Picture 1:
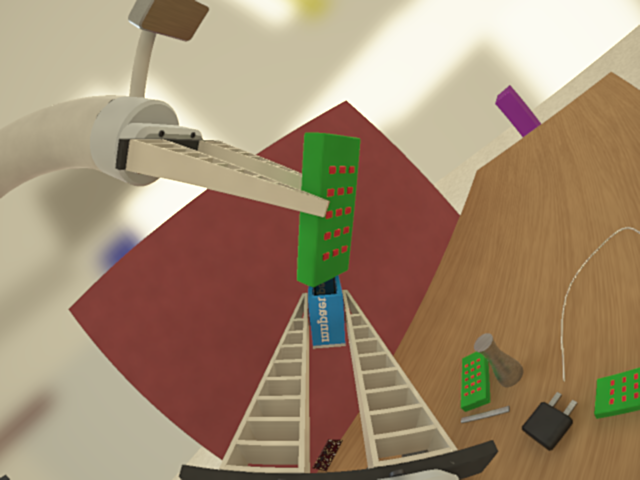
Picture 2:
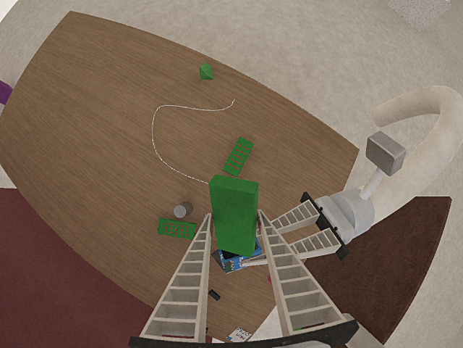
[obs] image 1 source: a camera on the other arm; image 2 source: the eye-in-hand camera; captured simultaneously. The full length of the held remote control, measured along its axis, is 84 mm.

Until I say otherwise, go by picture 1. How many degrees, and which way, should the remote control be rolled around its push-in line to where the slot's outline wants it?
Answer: 40° counterclockwise.
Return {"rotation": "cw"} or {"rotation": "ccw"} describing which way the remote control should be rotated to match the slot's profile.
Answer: {"rotation": "ccw"}
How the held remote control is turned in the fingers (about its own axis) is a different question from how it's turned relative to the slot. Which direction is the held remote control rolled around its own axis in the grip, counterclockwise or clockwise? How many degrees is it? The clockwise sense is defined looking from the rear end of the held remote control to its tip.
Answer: 23° clockwise
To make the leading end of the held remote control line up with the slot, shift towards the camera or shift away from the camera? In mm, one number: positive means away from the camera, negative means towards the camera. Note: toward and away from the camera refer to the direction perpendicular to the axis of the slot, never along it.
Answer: -3.8
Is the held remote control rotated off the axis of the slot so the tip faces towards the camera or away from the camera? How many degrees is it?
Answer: 4° away
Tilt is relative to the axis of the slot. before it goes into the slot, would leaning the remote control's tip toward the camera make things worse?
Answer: no
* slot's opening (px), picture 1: (324, 282)
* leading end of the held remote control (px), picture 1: (323, 275)
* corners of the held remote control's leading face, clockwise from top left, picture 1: (296, 280), (332, 264), (347, 270), (312, 287)
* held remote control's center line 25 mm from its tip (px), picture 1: (326, 236)
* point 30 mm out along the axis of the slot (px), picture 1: (320, 234)
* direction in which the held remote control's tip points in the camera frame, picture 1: [-0.07, 0.95, 0.31]
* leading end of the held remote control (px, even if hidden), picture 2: (236, 248)
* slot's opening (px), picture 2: (239, 248)
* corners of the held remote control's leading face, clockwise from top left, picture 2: (222, 239), (254, 248), (250, 257), (217, 248)
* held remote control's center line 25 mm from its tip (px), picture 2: (235, 233)
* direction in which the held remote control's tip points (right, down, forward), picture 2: [0.04, 0.82, 0.57]
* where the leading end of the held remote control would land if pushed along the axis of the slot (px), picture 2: (236, 249)
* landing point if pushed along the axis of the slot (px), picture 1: (324, 279)
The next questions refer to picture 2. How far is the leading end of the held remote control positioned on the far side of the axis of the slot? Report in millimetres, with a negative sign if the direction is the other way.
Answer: -1.0
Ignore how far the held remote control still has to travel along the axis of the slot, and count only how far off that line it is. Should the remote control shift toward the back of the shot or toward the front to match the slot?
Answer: Toward the back
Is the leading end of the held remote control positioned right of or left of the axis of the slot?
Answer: left
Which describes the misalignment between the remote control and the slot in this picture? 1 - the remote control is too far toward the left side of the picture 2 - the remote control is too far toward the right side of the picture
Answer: 1
